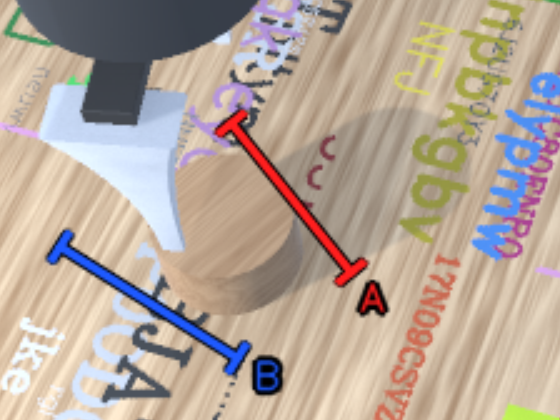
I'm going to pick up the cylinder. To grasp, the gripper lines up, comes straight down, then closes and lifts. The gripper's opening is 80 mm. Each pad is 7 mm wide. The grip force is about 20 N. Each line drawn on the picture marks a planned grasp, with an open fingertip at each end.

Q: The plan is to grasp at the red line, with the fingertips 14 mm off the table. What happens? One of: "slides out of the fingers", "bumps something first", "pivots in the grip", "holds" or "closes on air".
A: slides out of the fingers
